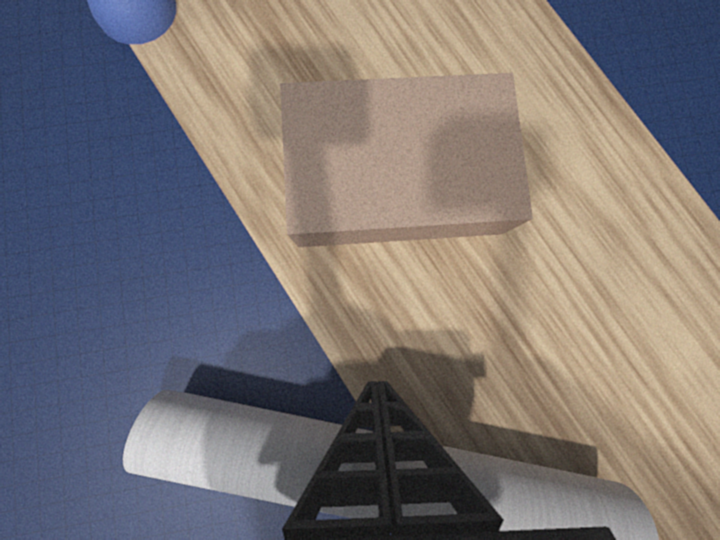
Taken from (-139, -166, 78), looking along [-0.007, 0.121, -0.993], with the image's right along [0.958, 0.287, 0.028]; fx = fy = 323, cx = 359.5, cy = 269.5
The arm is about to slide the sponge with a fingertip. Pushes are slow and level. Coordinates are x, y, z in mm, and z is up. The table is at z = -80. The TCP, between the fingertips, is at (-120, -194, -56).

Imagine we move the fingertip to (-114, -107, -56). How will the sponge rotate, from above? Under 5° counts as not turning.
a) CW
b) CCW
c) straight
b

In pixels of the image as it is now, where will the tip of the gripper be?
(446, 193)

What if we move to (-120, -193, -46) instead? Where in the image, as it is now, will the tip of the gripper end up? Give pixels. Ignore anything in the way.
(380, 392)

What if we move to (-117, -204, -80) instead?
(373, 397)

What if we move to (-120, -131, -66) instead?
(414, 245)
